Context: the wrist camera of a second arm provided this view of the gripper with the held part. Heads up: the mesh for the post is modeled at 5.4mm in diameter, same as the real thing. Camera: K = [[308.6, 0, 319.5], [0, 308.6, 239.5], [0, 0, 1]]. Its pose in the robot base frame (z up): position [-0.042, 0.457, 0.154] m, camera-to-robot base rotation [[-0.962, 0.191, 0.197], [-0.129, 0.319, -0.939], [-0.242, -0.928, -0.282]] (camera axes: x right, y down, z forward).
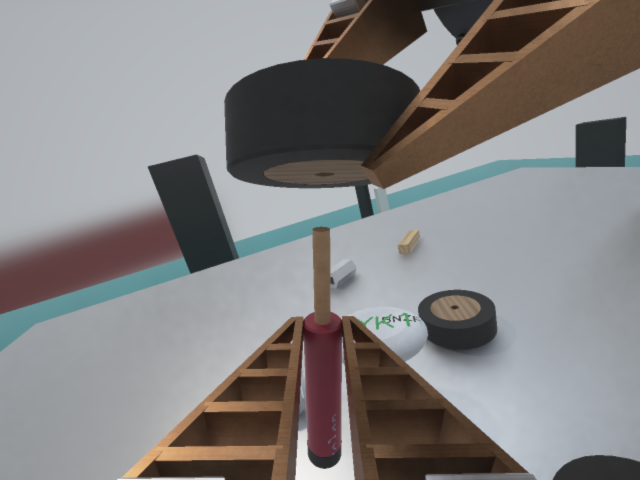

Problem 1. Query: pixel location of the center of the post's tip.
x=321, y=229
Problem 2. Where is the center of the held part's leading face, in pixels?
x=324, y=174
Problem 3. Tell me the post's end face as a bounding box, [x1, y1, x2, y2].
[312, 226, 330, 231]
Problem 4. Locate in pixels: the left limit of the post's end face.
x=312, y=229
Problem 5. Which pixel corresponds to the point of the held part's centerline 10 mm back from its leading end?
x=323, y=139
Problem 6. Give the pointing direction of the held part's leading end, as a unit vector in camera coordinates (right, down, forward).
[0.03, 1.00, 0.02]
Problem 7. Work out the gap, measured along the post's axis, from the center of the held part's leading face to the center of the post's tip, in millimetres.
16.0 mm
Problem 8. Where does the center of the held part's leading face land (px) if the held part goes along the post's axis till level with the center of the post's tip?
x=324, y=228
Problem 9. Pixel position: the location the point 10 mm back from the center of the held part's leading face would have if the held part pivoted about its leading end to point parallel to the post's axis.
x=323, y=137
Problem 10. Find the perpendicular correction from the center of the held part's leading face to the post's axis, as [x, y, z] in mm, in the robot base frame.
[1.0, 0.9, 0.2]
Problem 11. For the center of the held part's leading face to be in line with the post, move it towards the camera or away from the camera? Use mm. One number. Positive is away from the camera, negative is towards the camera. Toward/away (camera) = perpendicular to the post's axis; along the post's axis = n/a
-0.7
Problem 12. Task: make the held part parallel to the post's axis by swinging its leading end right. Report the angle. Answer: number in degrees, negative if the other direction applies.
-1
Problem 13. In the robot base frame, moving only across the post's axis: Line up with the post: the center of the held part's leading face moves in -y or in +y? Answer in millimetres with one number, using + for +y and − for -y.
0.9
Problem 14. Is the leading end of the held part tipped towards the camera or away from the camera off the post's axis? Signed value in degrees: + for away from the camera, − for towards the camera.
-18
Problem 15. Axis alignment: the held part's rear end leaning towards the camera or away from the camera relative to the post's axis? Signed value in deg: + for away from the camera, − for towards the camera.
18
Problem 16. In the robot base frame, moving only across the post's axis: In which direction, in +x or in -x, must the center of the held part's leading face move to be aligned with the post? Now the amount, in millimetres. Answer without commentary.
+x, 1.0 mm
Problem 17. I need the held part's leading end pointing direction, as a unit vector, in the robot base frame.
[0.17, 0.30, -0.94]
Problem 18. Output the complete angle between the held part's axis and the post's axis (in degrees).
18°
